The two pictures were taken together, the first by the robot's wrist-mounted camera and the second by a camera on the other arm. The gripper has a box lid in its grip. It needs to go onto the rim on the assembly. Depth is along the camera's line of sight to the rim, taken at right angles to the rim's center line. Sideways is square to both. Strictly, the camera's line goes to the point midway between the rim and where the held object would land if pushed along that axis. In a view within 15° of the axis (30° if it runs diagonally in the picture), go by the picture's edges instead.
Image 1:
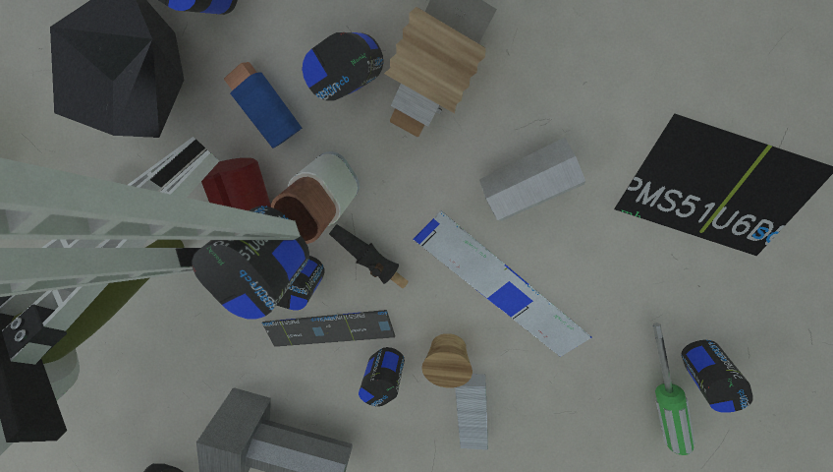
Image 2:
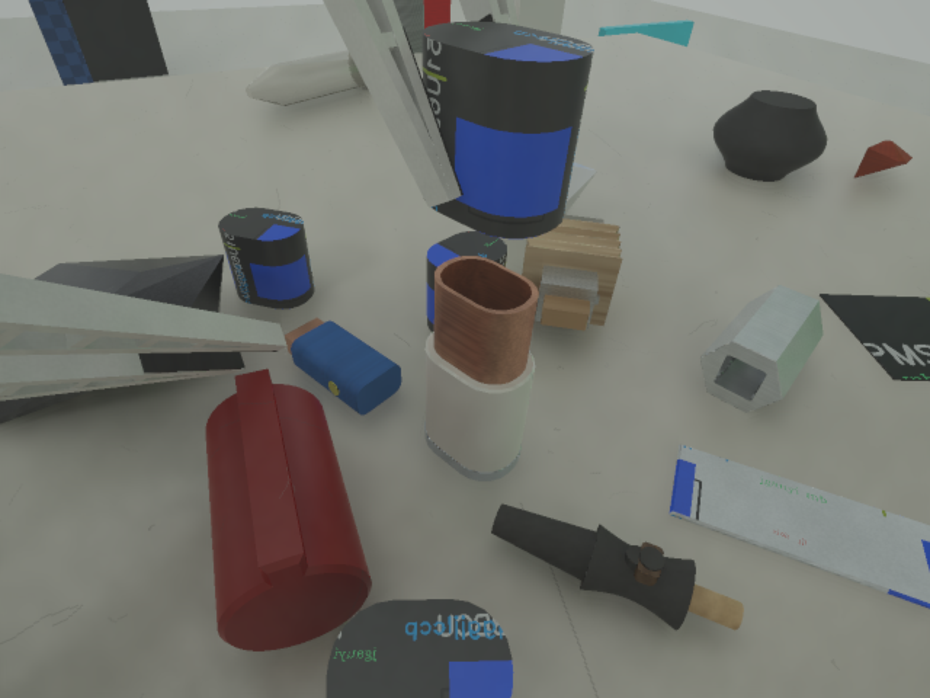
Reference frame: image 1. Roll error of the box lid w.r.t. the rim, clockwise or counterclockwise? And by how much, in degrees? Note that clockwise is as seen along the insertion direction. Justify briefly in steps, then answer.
Across its leading end, its midline runs from (251, 209) to (299, 268)
Matched to the rim, that would run from (251, 209) to (299, 268)
So it's rolled about 0°
Final answer: 0°
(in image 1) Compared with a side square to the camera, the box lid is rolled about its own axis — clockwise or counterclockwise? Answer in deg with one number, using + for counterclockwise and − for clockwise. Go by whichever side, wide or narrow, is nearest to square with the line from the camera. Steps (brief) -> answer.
Across its leading end, its midline runs from (251, 209) to (299, 268)
Square to the camera, that would run from (245, 213) to (305, 264)
So it's rolled about 14° clockwise
Final answer: -14
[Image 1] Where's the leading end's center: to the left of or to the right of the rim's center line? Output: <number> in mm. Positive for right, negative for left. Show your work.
Leading end at (276, 240), rim at (296, 219)
Gap along the axis ≈ 20.0 mm
Pushed straight on, it lands at (296, 219)
Its miss has a component of 0.0 px left
Scale that way ≈ 2.26 px/mm
Offset = 0.0 / 2.26 = 0.0 mm
Final answer: 0.0
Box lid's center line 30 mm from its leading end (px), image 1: (235, 282)
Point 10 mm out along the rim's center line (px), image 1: (286, 229)
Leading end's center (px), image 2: (492, 204)
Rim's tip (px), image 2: (485, 282)
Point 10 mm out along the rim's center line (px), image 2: (488, 246)
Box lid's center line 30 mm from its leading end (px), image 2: (505, 46)
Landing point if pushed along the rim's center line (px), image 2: (485, 282)
